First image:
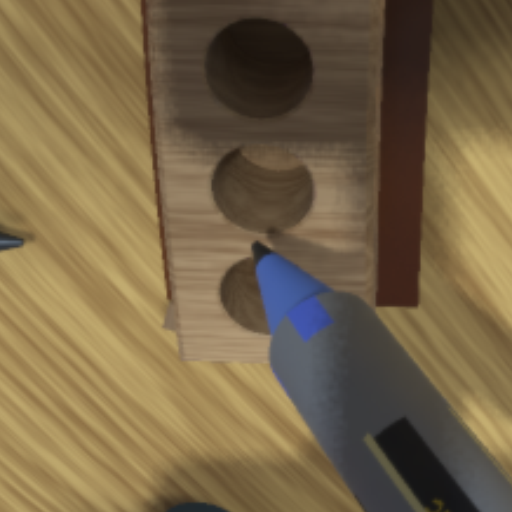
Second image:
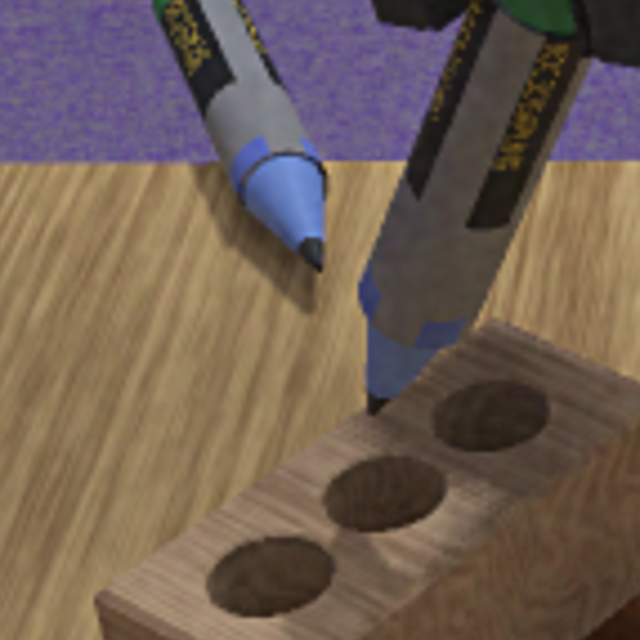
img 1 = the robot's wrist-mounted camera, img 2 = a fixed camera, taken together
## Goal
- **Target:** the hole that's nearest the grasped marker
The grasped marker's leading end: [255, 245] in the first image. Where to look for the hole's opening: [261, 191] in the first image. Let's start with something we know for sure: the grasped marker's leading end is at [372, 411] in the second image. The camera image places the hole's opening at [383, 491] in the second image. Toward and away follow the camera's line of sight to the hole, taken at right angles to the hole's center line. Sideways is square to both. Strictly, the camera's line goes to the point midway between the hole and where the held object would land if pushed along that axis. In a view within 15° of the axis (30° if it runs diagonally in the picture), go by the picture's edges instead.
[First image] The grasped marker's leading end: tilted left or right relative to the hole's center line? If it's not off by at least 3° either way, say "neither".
left

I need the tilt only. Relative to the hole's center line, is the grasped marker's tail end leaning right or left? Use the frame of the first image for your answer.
right

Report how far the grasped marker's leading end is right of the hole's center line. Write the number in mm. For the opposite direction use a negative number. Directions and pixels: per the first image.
1.0

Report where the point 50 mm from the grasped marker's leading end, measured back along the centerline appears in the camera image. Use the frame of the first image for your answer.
[393, 437]

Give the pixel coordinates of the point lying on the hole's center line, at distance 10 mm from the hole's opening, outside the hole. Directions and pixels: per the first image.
[254, 223]

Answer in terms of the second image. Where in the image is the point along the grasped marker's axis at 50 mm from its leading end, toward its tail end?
[459, 204]

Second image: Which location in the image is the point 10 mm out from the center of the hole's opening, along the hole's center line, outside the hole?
[374, 438]

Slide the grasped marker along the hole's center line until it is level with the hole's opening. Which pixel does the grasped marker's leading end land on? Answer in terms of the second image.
[386, 494]

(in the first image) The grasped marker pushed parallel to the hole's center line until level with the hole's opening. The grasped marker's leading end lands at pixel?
[267, 193]
